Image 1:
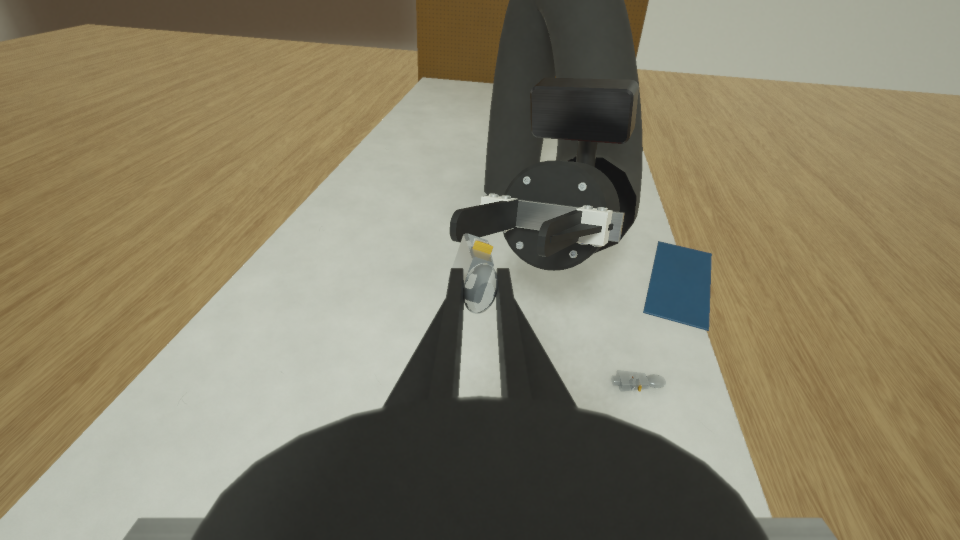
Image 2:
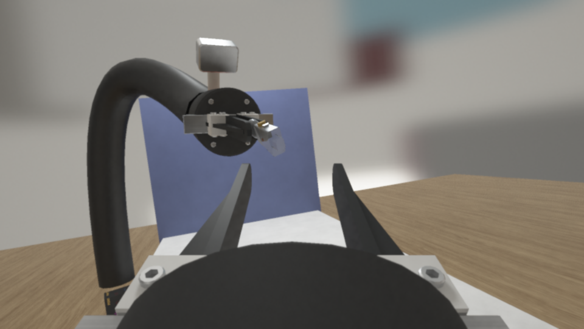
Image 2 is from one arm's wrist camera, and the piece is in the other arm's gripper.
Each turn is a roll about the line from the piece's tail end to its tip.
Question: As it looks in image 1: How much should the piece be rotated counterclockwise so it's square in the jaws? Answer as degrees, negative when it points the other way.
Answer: 19
